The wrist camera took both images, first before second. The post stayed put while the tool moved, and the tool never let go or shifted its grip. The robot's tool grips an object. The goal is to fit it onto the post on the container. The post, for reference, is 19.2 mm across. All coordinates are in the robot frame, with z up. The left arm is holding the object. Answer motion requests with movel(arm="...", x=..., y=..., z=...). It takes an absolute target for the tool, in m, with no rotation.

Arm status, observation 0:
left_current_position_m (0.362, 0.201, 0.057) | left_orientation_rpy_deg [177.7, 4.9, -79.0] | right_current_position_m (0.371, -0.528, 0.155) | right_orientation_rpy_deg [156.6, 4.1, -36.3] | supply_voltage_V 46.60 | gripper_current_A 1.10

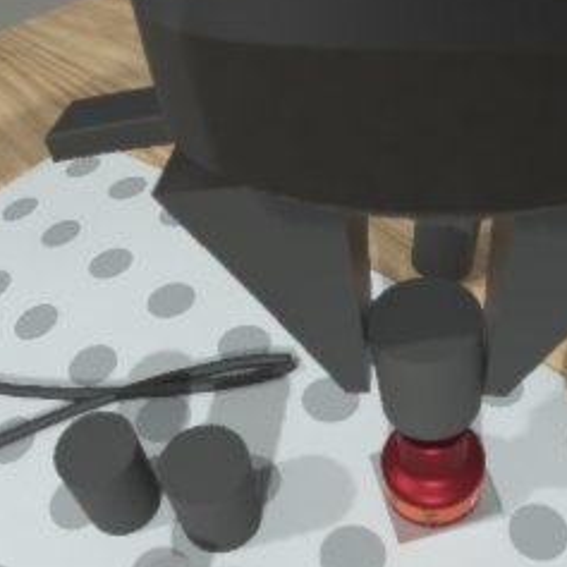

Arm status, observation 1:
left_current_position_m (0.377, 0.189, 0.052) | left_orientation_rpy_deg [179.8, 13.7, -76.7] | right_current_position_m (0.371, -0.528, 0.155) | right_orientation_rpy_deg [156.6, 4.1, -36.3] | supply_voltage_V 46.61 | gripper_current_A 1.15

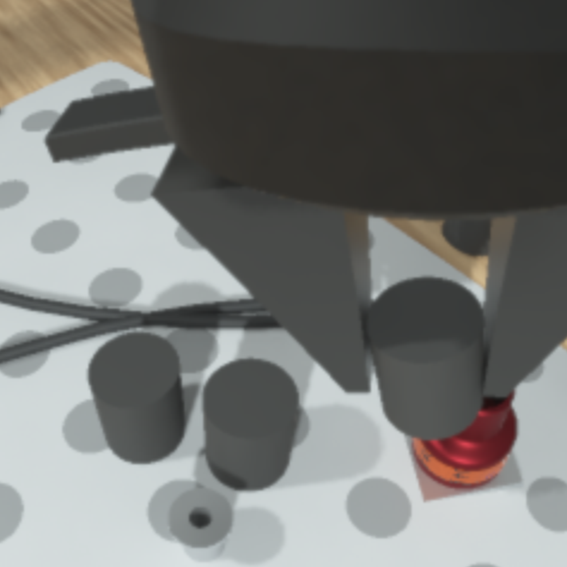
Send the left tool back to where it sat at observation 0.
movel(arm="left", x=0.362, y=0.201, z=0.057)
